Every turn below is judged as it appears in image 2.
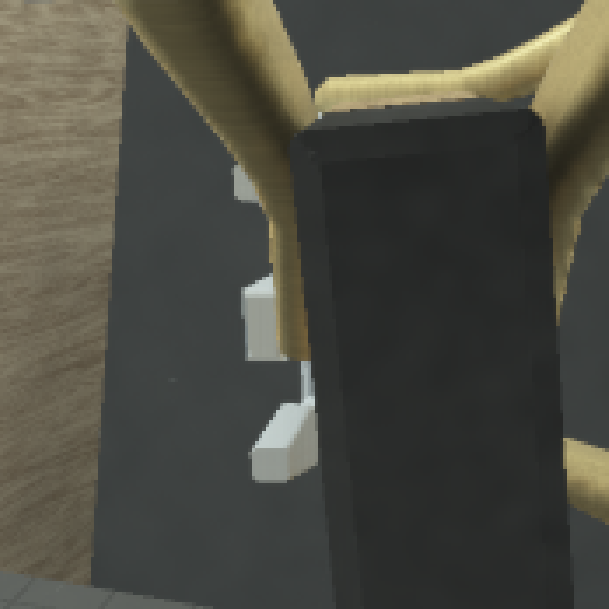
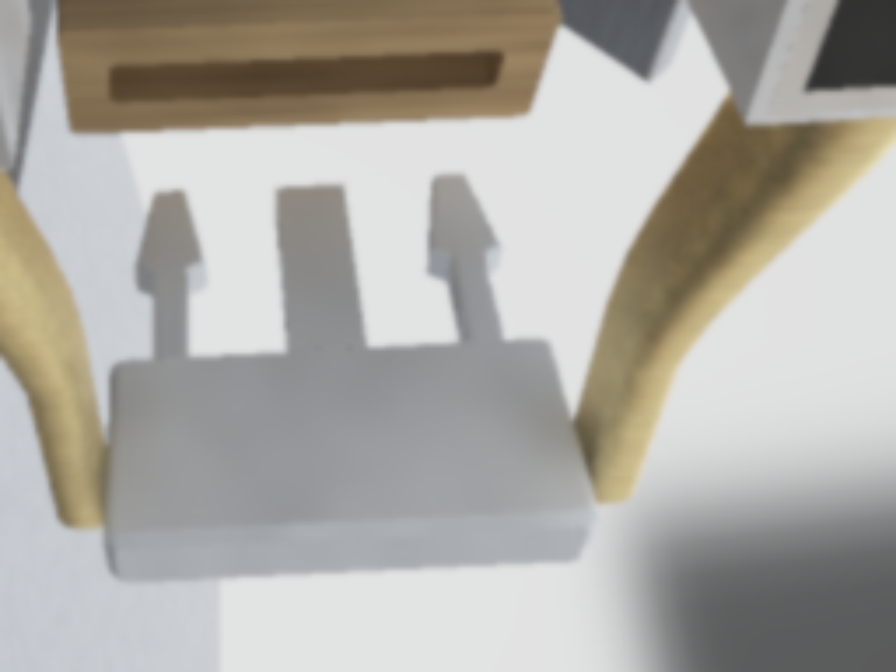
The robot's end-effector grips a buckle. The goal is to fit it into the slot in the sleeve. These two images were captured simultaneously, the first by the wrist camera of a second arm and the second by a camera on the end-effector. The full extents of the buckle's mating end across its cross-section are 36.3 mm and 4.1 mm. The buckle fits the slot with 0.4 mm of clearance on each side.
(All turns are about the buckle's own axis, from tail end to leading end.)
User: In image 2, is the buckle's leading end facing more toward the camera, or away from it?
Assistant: away
